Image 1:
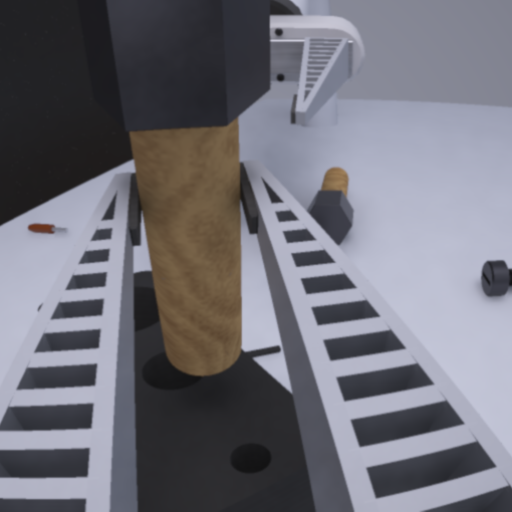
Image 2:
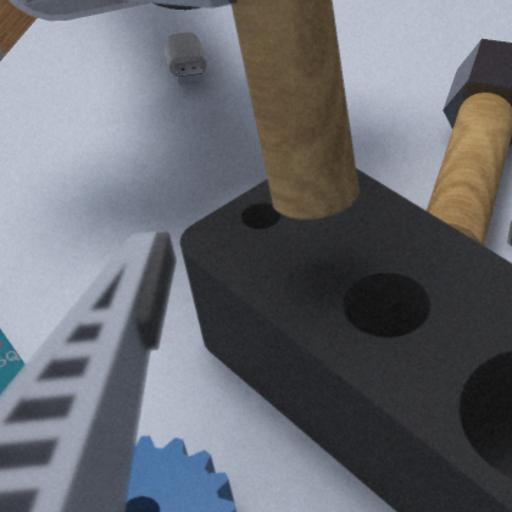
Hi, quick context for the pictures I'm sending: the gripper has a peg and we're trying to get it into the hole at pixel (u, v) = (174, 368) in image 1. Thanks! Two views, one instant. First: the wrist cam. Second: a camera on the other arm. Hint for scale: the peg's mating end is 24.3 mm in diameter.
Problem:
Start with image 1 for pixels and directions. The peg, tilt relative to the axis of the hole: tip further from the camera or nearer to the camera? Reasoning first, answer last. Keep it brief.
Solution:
If it were straight, the peg would be seen about 55° from end-on
It's seen about 39° from end-on
Its back end leans 55 - 39 = 16° nearer to the camera, so its tip points further from the camera
Final answer: Further
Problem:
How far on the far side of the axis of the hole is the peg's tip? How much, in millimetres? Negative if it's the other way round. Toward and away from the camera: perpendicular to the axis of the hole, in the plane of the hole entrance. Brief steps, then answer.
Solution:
Image 1: tip at (203, 347), hole at (174, 368)
Image 2: tip at (316, 201), hole at (386, 304)
Let g be the gap along the axis, d the offset away from image 1's camera, and s the offset to the right in image 1
s ≈ 11.2 mm
In image 1 it looks 5.3 mm out along the axis: 0.8 g + 0.6 d - 0.02 s = 5.3
In image 2 it looks 28.1 mm out along the axis: 0.67 g - 0.66 d - 0.33 s = 28.1
Solving: g = 24.4 mm, d = -23.4 mm
Final answer: -23.4
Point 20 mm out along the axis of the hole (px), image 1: (167, 325)
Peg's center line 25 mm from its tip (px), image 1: (198, 292)
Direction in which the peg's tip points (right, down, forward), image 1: [0.07, 0.77, 0.63]
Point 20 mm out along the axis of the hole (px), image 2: (388, 254)
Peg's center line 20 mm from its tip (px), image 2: (304, 133)
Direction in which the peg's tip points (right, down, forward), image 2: [0.12, 0.82, 0.57]
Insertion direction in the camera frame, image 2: [0.00, 0.65, 0.76]
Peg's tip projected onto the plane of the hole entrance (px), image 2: (320, 263)
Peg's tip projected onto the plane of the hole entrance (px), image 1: (210, 404)
